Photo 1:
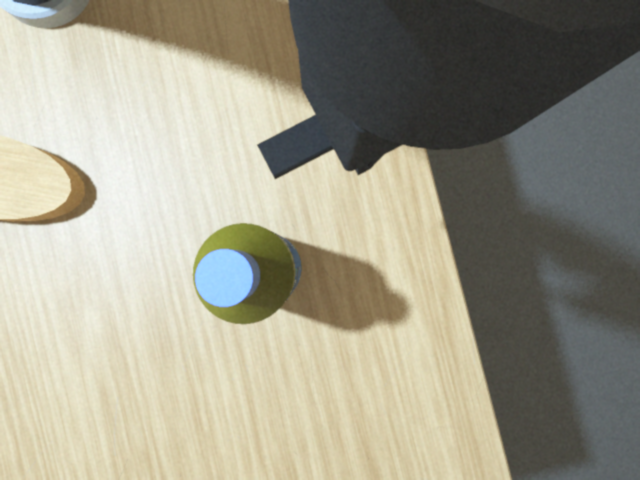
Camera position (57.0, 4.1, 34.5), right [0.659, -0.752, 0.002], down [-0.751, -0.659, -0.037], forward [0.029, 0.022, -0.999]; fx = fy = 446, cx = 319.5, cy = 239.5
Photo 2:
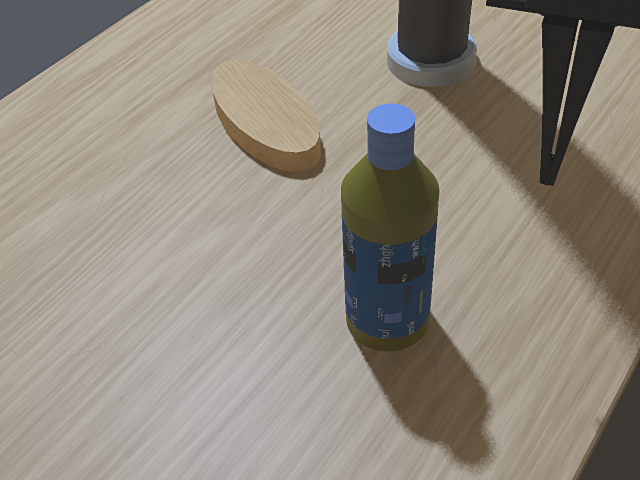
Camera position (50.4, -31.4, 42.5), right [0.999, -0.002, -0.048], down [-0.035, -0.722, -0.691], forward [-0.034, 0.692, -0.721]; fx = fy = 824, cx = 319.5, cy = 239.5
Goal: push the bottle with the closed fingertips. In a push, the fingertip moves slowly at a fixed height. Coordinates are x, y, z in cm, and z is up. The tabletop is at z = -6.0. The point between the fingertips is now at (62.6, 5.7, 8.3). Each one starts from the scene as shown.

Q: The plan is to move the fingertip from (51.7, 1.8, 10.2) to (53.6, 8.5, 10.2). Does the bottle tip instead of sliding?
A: Yes.

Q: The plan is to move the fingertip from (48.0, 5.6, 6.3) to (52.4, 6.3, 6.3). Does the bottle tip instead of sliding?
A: Yes

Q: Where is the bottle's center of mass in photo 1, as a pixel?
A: (255, 270)
